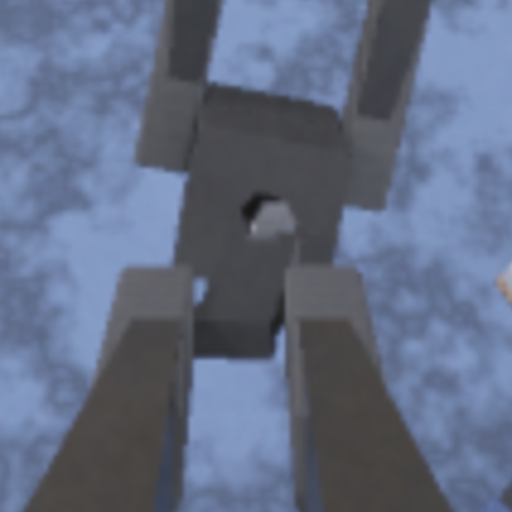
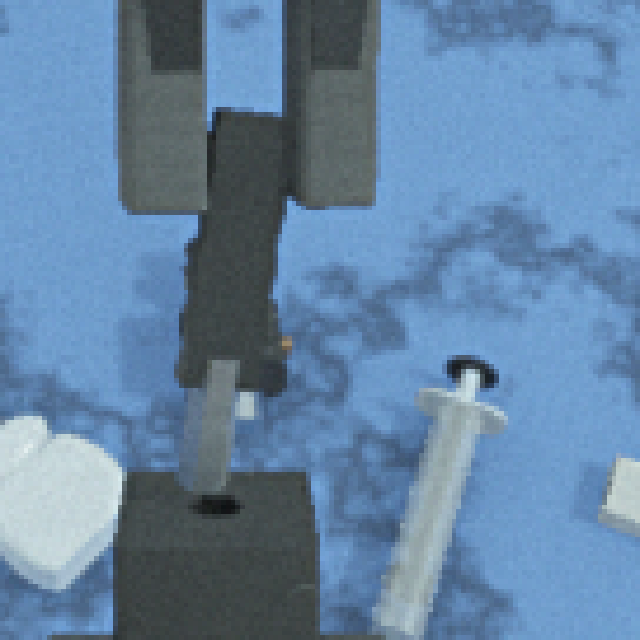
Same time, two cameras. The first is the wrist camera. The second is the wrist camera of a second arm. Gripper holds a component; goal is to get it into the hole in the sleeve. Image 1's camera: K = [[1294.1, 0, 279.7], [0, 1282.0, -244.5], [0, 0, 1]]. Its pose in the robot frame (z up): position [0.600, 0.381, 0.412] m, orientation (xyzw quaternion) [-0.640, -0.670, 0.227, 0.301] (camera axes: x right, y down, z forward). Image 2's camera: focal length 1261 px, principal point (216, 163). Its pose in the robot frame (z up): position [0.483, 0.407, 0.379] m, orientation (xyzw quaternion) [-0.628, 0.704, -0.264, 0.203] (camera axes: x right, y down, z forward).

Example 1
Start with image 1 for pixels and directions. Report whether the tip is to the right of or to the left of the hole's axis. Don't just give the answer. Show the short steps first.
Tip at (275, 221), hole at (262, 214)
Gap along the axis ≈ 2.4 mm
Pushed straight in, it lands at (274, 215)
Its miss has a component of 12.2 px right
Scale that way ≈ 8.37 px/mm
Offset = 12.2 / 8.37 = 1.5 mm
Answer: Right
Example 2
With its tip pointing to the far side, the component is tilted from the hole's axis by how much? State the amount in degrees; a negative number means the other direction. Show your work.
Tip at (275, 221)
30 mm back along its center line: (241, 314)
If it were straight, that would be at (284, 325)
The difference has a component of 12.8 px to the near side
At about 10.61 px/mm, that's 12.8 / 10.61 = 1.2 mm
Its back end leans asin(1.2 / 30) = 2° that way, so its tip points to the far side
Answer: +2
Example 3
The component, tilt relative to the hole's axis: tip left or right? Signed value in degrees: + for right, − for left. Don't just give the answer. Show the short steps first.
Tip at (275, 221)
30 mm back along its center line: (241, 314)
If it were straight, that would be at (284, 325)
The difference has a component of 42.0 px left
At about 10.58 px/mm, that's 42.0 / 10.58 = 4.0 mm
Its back end leans asin(4.0 / 30) = 8° that way, so its tip points right
Answer: +8
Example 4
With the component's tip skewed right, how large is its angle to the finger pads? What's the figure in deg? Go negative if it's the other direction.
+8
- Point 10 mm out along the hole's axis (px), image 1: (264, 242)
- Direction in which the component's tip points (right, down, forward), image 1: [0.10, 0.07, 0.99]
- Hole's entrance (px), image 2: (216, 506)
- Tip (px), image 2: (201, 483)
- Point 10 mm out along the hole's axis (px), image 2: (216, 407)
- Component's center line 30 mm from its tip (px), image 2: (245, 182)
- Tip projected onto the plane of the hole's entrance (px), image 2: (201, 506)
